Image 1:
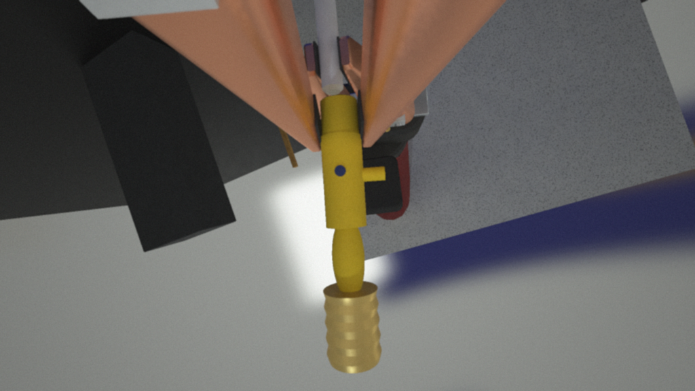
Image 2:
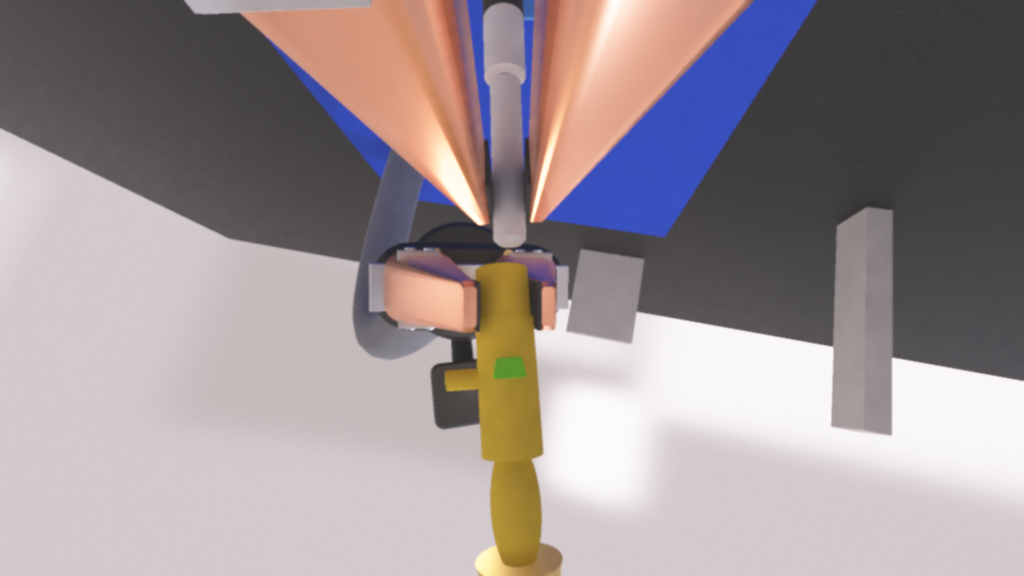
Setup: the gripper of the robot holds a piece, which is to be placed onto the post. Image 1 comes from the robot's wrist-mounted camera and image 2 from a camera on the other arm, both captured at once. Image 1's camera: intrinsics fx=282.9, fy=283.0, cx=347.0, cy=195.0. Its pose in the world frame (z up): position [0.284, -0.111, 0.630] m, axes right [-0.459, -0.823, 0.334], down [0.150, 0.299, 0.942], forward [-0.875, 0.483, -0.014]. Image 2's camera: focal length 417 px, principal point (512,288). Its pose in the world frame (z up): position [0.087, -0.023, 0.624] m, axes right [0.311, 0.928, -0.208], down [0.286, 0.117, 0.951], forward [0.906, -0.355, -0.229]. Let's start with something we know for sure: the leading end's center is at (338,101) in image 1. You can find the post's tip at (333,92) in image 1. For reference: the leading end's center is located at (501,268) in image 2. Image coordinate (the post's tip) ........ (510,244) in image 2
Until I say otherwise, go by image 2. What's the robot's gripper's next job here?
Move the piece 2.5 mm to the right and 4.2 mm toward the viewer. Then guide it straight on.
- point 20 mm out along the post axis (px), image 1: (337,142)
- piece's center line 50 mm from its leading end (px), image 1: (346,232)
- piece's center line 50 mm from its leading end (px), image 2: (513,464)
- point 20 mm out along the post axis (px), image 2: (512,320)
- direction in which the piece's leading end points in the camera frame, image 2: [-0.06, -0.98, 0.19]
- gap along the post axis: 5.4 mm
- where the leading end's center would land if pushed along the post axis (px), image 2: (500,249)
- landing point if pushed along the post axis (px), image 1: (337,87)
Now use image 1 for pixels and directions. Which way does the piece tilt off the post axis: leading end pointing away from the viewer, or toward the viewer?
toward
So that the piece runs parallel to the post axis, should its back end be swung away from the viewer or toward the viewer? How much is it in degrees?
toward, 2°
